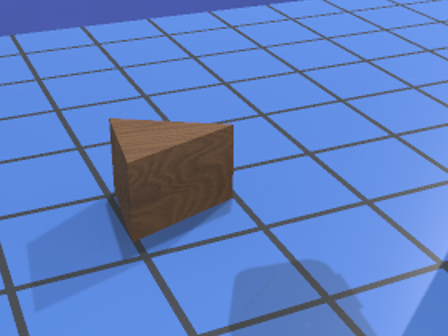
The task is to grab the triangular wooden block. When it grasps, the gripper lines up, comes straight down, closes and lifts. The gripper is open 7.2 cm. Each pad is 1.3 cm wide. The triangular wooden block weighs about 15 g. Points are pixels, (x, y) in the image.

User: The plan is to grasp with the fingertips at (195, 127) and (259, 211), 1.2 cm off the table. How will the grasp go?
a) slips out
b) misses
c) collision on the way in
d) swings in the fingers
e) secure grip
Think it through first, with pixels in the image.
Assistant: Way in: clear.
The fingers overlap it by 1.9 cm from their tips.
Width at the pads: 0.8 cm
Once gripped, the pads press on it about 25° from head-on.
Weight: about 15 g
Center of mass: (159, 172), 2.4 cm horizontally from the middle of where it's gripped
The pads can hold that.
Answer: e
